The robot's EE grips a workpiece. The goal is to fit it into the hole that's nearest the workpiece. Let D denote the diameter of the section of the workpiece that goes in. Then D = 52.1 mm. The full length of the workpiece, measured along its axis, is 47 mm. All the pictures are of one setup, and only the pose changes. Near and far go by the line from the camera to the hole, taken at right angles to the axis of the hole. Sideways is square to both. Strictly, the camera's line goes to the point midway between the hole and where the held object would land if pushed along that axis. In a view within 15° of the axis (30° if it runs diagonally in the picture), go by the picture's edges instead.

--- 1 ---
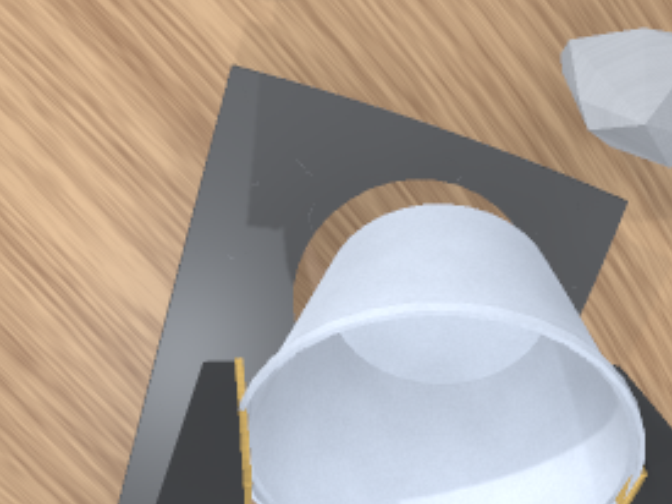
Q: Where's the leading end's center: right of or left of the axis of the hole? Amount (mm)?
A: Right, 5 mm

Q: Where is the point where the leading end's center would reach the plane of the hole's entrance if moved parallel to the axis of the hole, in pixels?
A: [427, 276]

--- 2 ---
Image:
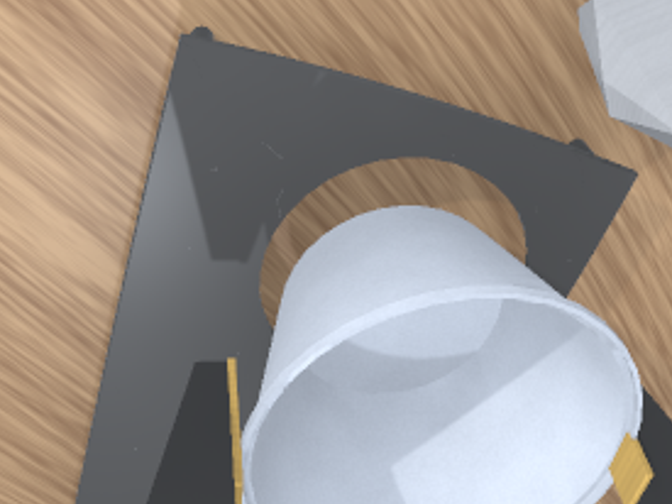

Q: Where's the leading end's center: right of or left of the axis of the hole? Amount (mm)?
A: Left, 2 mm

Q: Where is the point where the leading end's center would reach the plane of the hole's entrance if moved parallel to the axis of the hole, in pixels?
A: [393, 301]

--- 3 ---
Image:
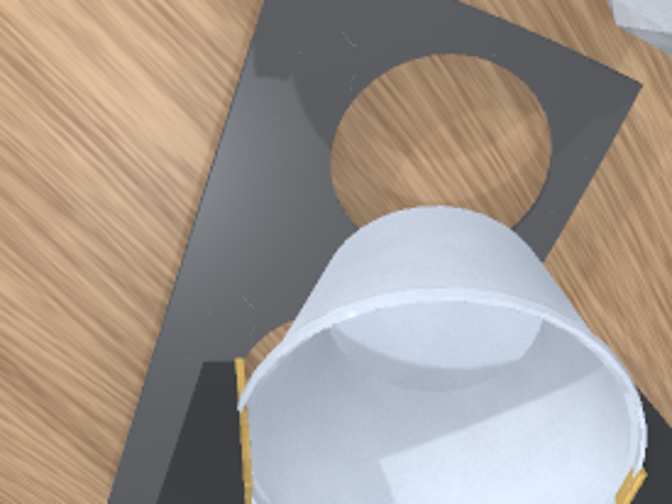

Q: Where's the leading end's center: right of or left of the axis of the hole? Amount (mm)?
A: Left, 15 mm

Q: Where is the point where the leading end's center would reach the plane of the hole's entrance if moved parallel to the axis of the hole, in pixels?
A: [400, 202]
